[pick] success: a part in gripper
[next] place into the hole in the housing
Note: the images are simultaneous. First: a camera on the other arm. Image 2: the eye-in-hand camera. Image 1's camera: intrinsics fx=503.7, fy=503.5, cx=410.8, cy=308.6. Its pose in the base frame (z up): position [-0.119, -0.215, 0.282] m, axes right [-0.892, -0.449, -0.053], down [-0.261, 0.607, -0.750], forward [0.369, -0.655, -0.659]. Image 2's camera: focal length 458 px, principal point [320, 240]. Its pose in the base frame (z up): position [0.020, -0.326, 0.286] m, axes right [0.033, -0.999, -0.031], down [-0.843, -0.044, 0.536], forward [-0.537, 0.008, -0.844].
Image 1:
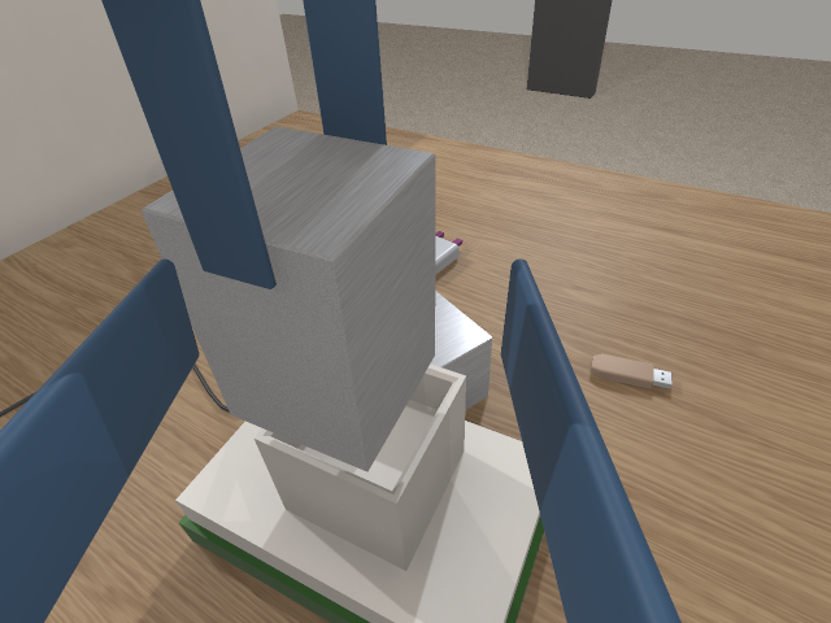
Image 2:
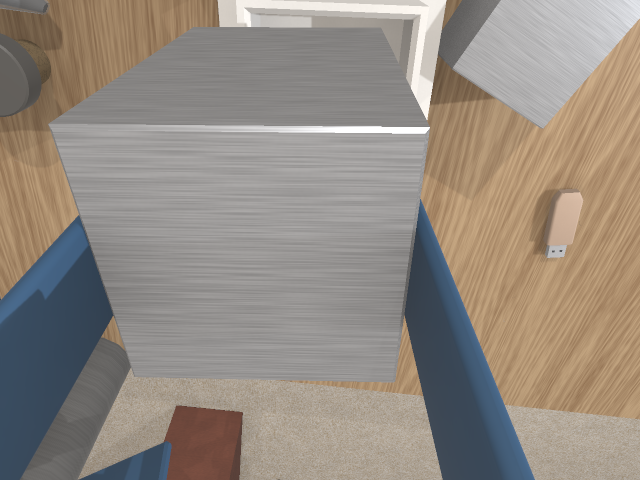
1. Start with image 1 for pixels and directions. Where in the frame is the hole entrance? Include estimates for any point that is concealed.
[364, 405]
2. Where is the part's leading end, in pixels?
[338, 384]
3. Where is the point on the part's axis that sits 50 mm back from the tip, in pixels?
[318, 285]
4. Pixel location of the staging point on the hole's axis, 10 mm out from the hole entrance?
[362, 391]
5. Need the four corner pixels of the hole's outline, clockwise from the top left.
[344, 342], [453, 379], [391, 488], [269, 433]
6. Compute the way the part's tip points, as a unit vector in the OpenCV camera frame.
[0.03, 0.75, 0.66]
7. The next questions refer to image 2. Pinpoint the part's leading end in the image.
[290, 118]
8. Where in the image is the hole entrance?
[328, 100]
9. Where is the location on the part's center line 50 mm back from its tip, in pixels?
[274, 185]
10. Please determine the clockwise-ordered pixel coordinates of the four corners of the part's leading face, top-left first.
[196, 29], [378, 29], [367, 192], [219, 190]
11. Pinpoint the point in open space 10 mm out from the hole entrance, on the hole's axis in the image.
[327, 107]
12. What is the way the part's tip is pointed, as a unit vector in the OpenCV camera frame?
[0.03, -0.56, 0.83]
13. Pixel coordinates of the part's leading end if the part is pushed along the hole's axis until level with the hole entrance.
[296, 96]
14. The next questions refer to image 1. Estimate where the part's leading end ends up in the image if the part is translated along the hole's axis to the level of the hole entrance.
[347, 426]
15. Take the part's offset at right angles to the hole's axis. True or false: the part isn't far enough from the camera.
True
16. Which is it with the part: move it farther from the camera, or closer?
Move it farther from the camera, 9.0 mm.
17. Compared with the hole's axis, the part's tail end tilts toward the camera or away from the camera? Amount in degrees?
toward, 1°
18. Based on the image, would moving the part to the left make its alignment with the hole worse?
Yes
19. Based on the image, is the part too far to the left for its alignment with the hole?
Yes
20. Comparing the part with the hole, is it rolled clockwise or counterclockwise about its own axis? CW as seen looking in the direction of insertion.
counterclockwise
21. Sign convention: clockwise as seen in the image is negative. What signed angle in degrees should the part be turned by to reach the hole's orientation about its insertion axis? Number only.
-2
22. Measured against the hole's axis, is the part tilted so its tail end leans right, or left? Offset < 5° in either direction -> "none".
none
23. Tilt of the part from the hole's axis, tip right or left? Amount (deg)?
left, 1°
